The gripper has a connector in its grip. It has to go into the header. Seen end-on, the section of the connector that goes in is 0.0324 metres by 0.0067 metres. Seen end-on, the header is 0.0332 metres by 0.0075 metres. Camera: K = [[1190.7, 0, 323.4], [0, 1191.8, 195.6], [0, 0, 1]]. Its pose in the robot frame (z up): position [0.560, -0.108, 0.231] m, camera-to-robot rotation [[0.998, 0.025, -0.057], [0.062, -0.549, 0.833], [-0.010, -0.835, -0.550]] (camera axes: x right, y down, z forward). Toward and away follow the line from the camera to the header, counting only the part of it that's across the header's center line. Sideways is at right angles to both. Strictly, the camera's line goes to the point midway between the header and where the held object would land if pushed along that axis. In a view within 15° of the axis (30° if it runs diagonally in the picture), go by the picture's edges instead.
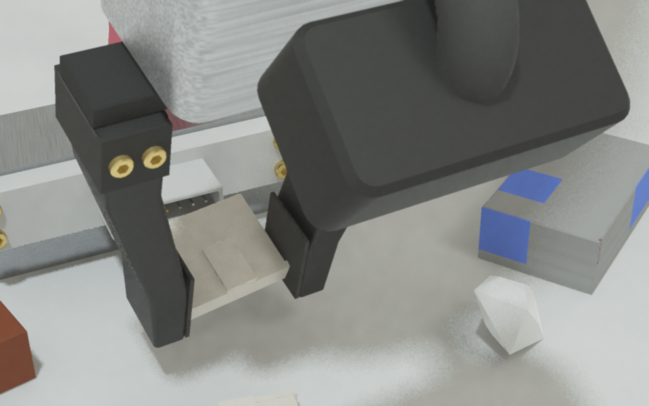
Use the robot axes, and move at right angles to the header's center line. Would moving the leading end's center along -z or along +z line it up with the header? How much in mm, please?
-z, 5.5 mm
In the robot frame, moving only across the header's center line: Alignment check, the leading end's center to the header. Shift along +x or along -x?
-x
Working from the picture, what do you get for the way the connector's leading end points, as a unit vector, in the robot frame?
[-0.57, 0.69, 0.45]
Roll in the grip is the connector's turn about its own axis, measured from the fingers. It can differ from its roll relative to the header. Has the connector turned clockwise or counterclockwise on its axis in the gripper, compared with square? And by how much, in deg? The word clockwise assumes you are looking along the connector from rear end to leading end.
Clockwise, 1°
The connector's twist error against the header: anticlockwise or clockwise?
The twist error is clockwise.
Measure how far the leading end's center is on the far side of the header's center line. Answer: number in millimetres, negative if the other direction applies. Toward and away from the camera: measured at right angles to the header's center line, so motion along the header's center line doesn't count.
-3.8
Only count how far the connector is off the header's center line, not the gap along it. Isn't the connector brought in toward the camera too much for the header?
Yes
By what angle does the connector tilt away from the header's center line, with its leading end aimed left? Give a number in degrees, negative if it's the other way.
0
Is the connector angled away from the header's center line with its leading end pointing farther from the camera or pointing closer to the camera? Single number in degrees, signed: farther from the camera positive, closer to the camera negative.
-29
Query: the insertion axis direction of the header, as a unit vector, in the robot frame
[-0.47, 0.89, 0.00]
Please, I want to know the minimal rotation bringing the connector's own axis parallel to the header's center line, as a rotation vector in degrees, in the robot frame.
[-24, -13, -11]
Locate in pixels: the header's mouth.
(168, 213)
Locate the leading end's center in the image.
(192, 217)
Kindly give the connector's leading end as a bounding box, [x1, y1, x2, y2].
[142, 192, 241, 242]
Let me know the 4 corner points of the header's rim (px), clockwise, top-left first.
(114, 216), (219, 190), (220, 210), (117, 236)
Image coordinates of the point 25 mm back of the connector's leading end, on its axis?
(234, 284)
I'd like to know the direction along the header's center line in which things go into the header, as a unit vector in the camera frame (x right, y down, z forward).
[-0.41, -0.50, 0.76]
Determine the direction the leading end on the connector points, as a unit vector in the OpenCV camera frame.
[-0.53, -0.77, 0.36]
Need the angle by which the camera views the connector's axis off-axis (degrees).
66°
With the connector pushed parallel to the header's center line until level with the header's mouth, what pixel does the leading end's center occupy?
(178, 195)
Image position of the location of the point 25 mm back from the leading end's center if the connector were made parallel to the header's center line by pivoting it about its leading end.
(221, 263)
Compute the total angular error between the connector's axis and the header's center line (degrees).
29°
